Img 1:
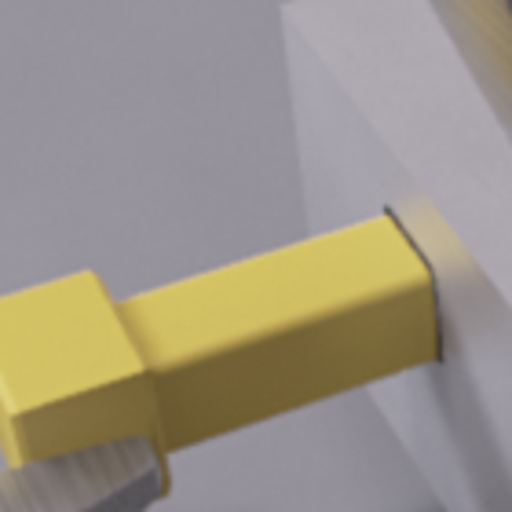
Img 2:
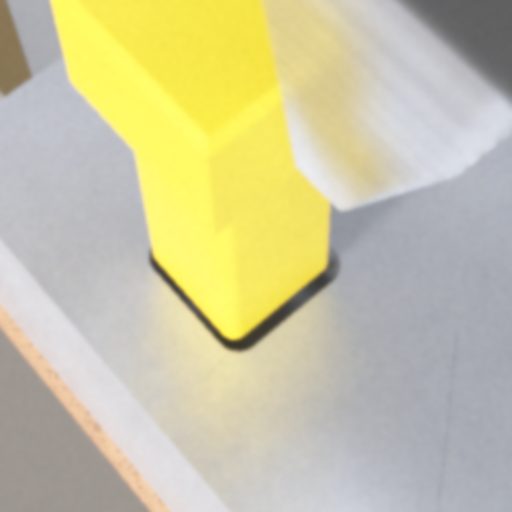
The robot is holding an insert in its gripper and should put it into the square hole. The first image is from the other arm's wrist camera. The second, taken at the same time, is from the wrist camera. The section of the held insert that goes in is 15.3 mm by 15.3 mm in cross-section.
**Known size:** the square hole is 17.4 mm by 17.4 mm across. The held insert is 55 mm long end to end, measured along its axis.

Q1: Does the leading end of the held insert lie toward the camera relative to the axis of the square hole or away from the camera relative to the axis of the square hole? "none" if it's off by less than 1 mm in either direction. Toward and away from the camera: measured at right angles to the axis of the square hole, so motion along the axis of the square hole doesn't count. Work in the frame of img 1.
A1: none
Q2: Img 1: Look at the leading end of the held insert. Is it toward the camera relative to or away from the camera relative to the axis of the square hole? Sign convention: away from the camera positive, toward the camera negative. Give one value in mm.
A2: -0.5
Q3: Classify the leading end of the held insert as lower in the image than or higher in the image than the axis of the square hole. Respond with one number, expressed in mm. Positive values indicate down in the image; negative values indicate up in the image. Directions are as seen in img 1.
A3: 0.3
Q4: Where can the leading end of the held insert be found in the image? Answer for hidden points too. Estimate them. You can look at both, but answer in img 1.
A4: [413, 287]
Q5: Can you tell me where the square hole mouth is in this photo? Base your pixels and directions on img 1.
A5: [413, 284]
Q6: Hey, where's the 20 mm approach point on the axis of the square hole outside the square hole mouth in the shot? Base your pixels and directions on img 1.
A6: [271, 332]
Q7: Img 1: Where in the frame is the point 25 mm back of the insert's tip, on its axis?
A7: [234, 347]
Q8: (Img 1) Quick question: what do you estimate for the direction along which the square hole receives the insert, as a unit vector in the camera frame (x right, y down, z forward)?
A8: [0.88, -0.29, 0.37]
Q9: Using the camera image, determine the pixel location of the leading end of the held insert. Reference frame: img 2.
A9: [240, 256]
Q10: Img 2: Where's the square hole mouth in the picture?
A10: [244, 260]
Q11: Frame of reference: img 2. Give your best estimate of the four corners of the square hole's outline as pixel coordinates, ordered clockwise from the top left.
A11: [139, 253], [252, 166], [350, 267], [235, 361]
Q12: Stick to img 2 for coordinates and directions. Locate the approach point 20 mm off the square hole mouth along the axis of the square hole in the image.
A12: [239, 183]
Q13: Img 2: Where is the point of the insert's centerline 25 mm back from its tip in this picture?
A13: [233, 158]
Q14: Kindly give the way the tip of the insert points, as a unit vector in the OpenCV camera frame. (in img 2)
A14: [0.03, 0.52, 0.85]
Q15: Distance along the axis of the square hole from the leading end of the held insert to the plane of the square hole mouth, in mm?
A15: 0.2 mm
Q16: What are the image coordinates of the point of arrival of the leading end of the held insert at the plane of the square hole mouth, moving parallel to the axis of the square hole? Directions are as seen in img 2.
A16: [240, 257]
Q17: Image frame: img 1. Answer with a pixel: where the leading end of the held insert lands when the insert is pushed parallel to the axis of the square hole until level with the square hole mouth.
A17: [415, 286]
